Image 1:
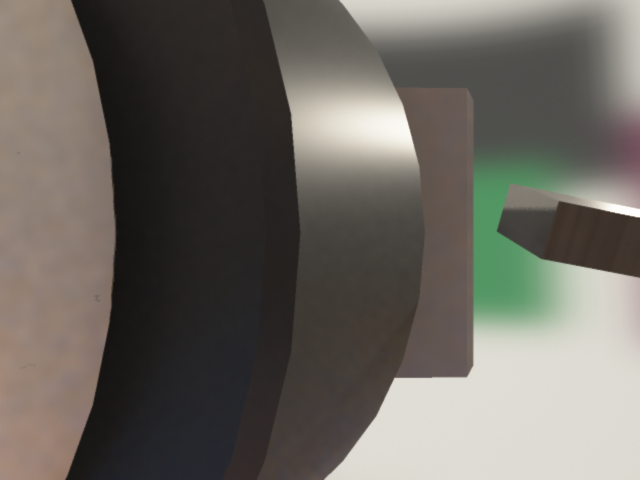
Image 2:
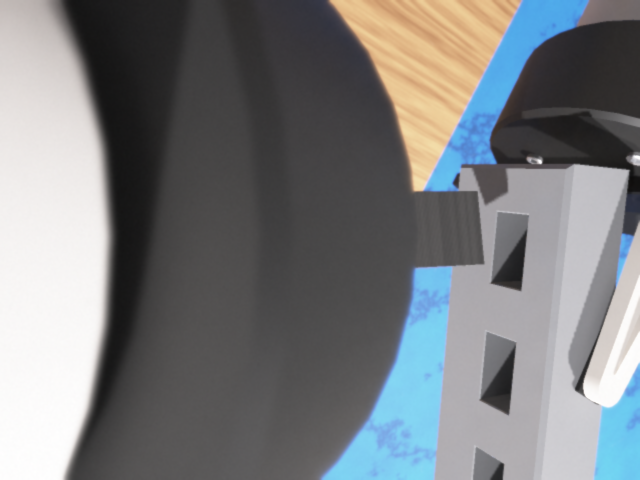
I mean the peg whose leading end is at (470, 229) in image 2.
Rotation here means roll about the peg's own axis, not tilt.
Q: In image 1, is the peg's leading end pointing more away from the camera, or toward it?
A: Toward
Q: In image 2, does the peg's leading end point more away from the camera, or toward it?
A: Away
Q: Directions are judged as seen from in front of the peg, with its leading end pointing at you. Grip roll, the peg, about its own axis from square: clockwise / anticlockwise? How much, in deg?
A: Clockwise, 6 deg
